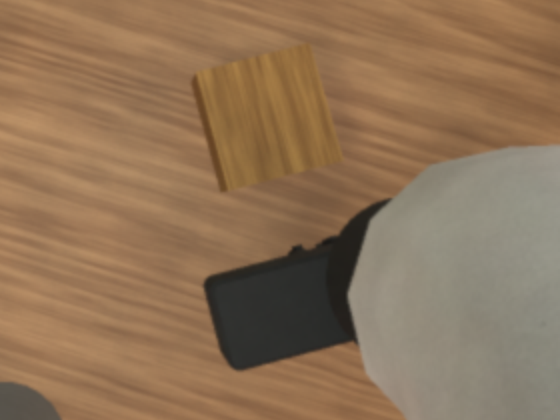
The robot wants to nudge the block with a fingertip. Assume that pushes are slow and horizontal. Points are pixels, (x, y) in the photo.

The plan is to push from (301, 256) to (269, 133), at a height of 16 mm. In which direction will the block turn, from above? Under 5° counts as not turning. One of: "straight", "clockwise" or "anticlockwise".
straight

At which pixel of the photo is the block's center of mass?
(263, 120)
